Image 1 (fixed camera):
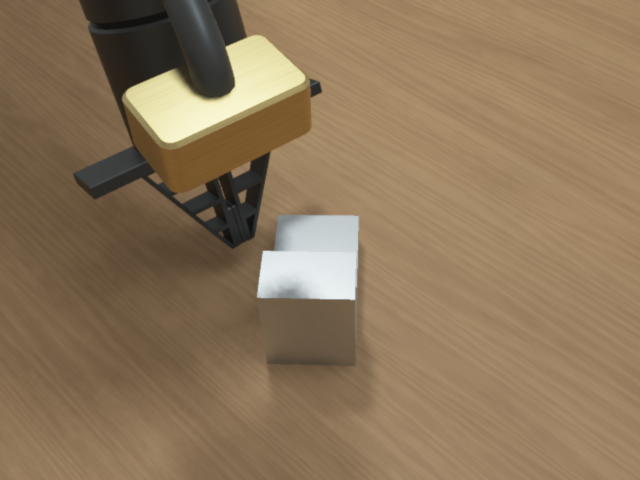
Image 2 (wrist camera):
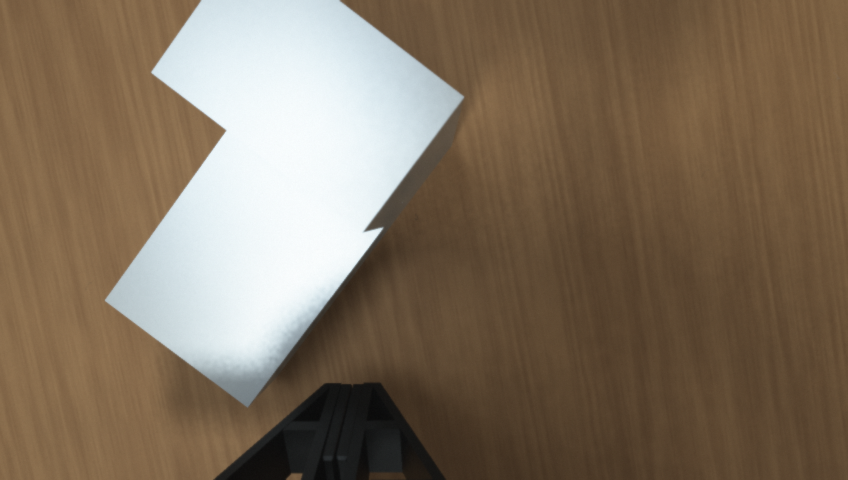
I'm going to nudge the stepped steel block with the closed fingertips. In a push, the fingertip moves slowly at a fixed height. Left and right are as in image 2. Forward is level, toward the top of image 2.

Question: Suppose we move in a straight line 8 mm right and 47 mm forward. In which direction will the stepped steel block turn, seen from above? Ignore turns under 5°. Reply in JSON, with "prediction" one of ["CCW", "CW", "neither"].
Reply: {"prediction": "CCW"}

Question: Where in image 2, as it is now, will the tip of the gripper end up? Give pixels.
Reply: (388, 190)

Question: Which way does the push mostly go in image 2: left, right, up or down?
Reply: up

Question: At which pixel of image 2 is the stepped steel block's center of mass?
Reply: (301, 185)
